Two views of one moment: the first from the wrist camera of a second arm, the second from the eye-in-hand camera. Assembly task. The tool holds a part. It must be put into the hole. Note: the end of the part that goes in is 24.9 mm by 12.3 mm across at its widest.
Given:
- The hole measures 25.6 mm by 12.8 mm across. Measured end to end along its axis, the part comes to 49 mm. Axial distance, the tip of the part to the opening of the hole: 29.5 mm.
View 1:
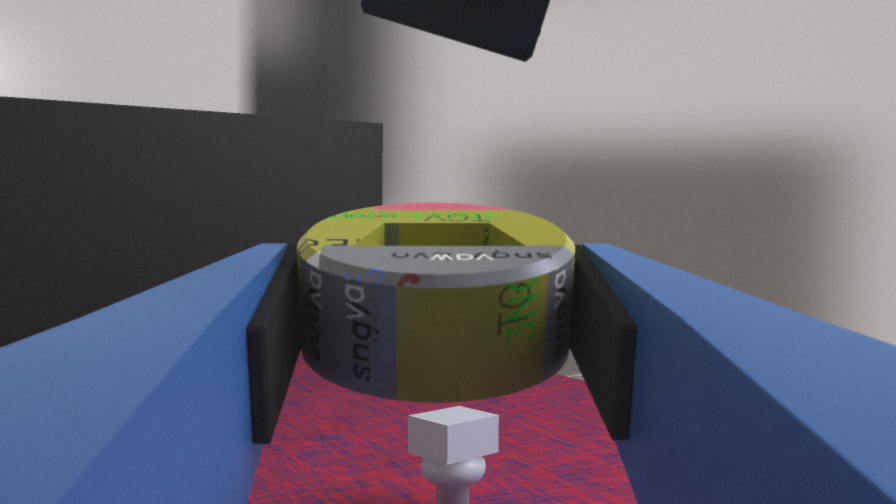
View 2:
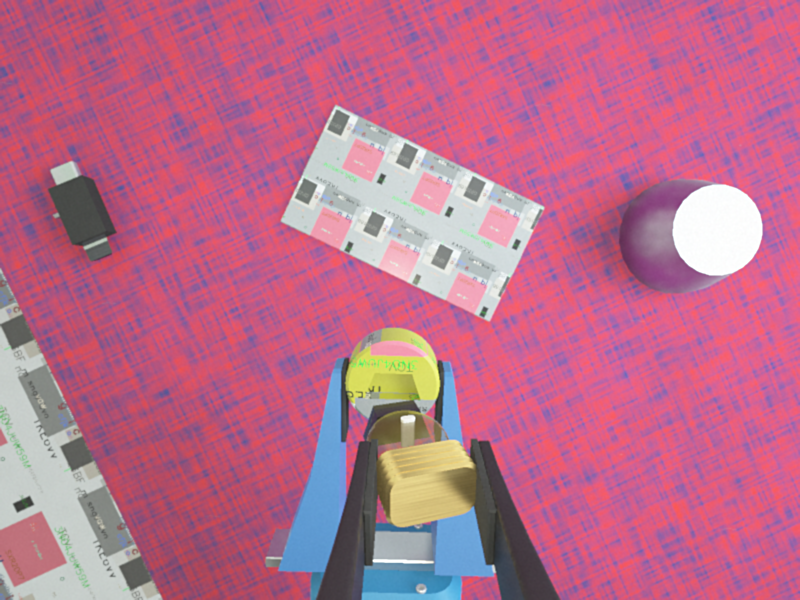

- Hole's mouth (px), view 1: (438, 234)
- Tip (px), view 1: (442, 34)
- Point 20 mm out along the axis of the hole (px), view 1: (439, 102)
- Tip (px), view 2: (393, 415)
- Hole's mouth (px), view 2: (393, 386)
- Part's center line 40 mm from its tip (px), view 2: (425, 479)
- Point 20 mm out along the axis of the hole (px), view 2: (392, 408)
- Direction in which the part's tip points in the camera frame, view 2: [-0.28, -0.30, 0.91]
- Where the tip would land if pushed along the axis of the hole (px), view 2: (394, 382)
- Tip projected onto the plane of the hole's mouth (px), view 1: (440, 230)

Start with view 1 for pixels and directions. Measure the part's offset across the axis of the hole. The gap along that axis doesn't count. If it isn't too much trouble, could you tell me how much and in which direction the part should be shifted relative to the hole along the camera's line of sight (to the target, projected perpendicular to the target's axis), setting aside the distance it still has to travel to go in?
2.3 mm toward the camera

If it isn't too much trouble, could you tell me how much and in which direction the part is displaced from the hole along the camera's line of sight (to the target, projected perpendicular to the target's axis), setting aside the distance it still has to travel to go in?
2.3 mm away from the camera

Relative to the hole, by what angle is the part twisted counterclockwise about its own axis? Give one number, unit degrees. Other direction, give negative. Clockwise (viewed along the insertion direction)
2

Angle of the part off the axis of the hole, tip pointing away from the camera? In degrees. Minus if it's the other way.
0

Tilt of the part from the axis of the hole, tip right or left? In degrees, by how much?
Left, 16°
